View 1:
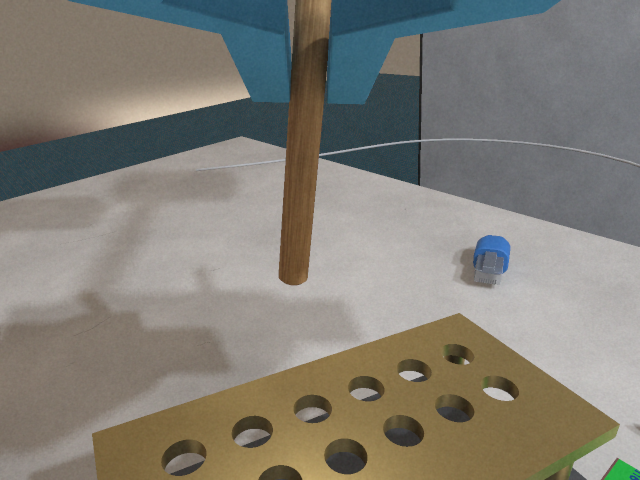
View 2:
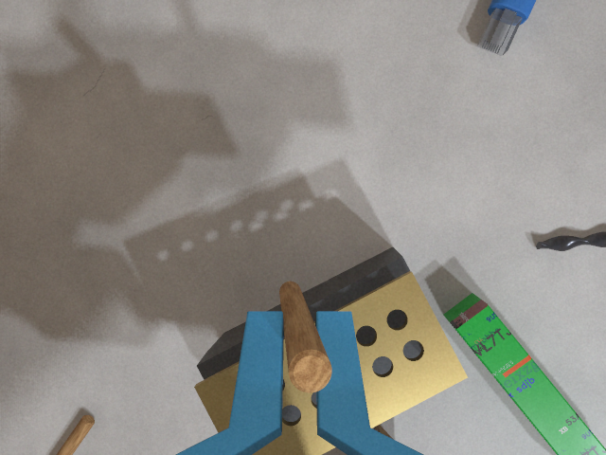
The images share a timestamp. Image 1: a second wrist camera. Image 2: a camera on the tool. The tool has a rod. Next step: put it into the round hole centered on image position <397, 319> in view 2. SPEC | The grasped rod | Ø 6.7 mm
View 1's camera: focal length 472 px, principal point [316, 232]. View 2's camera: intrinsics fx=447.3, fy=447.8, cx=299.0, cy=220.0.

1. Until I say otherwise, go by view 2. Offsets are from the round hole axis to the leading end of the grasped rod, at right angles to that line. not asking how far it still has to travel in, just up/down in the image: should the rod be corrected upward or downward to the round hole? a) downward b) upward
a
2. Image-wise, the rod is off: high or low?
High
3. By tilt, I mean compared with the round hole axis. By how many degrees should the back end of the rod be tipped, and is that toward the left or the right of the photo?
4°, toward the left.
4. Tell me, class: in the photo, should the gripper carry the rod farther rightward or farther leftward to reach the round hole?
It should carry it farther rightward.
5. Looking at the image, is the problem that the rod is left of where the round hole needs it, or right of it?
It's left of it.
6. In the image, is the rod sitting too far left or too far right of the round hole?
Left
